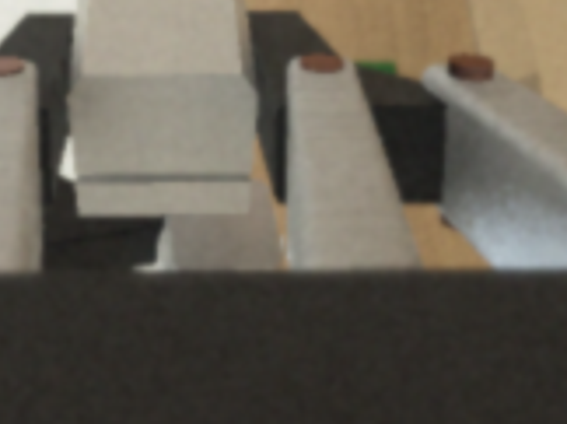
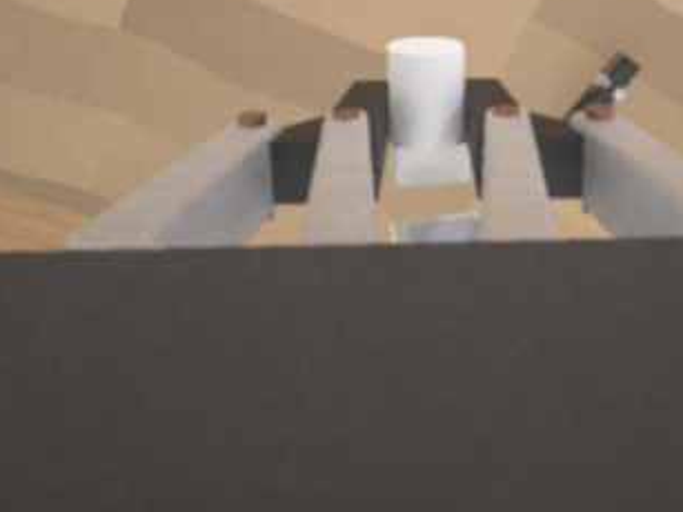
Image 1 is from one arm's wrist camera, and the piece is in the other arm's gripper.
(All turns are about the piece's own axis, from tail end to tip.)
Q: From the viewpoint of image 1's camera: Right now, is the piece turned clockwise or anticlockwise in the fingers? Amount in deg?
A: 8.1 degrees clockwise

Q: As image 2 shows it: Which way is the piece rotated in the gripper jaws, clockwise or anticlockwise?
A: Anticlockwise

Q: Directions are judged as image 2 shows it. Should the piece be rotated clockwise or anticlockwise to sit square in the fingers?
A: Clockwise
